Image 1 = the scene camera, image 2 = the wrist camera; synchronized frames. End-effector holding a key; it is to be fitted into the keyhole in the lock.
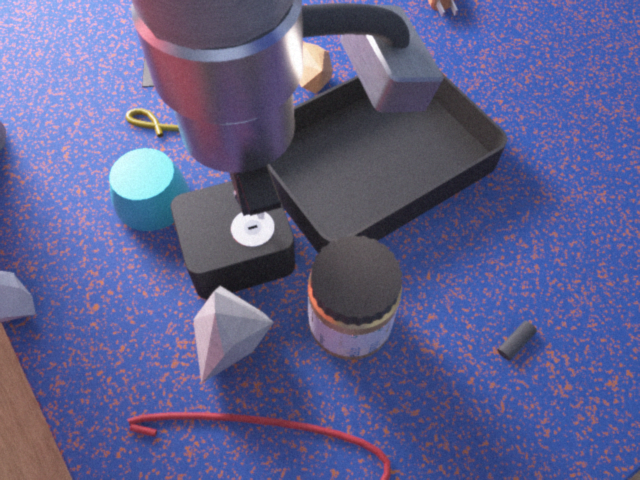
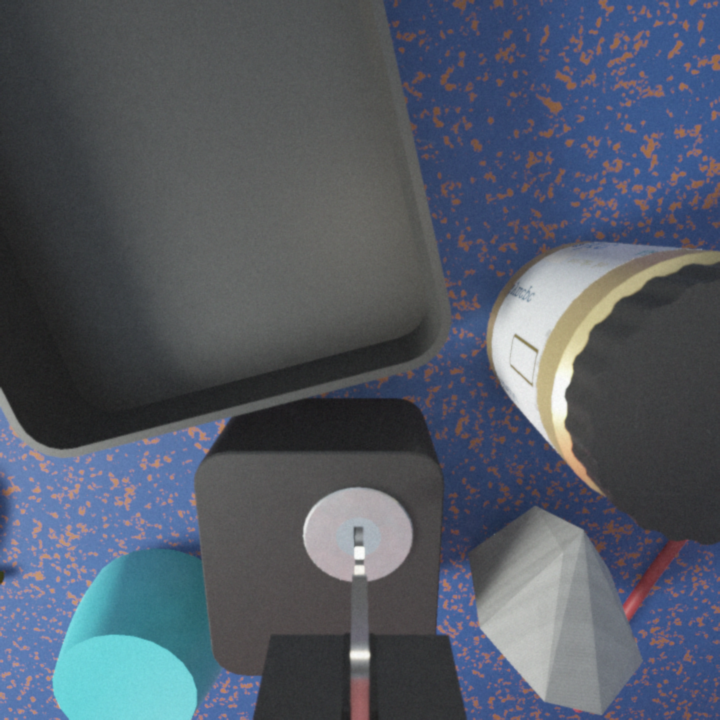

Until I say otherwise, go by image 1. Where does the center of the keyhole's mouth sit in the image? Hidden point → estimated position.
[252, 227]
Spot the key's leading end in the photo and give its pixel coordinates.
[263, 218]
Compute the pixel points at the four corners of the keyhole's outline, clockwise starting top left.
[247, 227], [257, 224], [258, 227], [248, 230]
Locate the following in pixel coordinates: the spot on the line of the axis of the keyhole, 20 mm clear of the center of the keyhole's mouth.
[250, 211]
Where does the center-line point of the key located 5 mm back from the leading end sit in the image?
[261, 214]
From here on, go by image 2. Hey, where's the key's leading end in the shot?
[359, 529]
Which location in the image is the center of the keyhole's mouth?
[358, 537]
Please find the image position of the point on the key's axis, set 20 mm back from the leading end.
[359, 599]
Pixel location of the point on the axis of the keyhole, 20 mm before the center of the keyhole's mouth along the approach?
[358, 591]
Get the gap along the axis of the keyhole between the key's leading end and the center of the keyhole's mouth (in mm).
8
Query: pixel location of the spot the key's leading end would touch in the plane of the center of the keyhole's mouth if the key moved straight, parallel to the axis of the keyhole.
[359, 511]
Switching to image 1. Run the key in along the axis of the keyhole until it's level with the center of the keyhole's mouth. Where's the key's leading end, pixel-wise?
[264, 224]
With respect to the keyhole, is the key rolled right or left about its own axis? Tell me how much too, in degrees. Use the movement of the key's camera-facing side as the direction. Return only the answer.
0°
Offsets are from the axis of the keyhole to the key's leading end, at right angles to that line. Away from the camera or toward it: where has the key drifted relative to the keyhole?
Away from it
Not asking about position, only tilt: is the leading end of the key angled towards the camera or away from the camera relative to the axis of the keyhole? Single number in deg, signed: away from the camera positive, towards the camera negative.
1
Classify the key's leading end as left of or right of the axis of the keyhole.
right
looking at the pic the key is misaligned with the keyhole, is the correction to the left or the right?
to the left
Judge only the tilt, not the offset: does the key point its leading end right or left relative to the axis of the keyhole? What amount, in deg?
9° right
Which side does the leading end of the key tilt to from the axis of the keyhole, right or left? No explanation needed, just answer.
right
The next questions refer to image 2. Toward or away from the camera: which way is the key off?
Toward the camera
